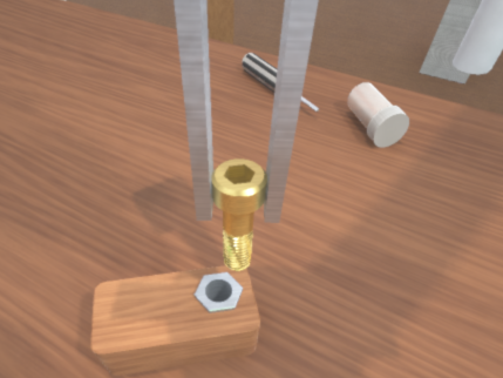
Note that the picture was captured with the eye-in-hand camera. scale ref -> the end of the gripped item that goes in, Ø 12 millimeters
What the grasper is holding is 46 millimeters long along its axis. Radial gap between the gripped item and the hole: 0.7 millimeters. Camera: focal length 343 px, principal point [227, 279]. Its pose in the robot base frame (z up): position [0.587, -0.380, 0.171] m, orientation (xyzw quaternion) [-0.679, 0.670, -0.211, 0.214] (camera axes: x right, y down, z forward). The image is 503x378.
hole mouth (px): [218, 290]
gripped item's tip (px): [237, 260]
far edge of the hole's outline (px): [218, 279]
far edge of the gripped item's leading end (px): [236, 250]
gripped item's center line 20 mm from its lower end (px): [237, 228]
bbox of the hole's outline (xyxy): [204, 279, 232, 302]
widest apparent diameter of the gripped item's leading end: 26 px
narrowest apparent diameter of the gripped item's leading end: 21 px
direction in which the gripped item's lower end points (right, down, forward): [0.01, 0.58, 0.82]
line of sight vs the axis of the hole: 33.2°
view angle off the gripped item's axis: 38.2°
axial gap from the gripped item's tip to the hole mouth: 22.1 mm
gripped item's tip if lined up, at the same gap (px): [217, 262]
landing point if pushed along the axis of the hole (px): [236, 288]
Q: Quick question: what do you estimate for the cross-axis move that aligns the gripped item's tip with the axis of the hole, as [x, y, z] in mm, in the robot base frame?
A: [-1.2, 8.5, 0.0]
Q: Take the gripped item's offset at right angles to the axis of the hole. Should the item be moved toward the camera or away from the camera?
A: toward the camera
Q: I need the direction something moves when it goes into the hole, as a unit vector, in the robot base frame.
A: [0.00, 0.00, -1.00]
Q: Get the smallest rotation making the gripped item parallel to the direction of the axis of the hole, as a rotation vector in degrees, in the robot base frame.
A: [0, 0, 0]
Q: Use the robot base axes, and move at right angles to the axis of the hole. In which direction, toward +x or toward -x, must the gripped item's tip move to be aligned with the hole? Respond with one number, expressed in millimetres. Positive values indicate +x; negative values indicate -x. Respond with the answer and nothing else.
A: -1.2
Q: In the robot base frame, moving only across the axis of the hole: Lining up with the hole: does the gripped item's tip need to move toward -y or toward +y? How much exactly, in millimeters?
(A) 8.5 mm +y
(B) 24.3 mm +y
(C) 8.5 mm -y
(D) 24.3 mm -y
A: A
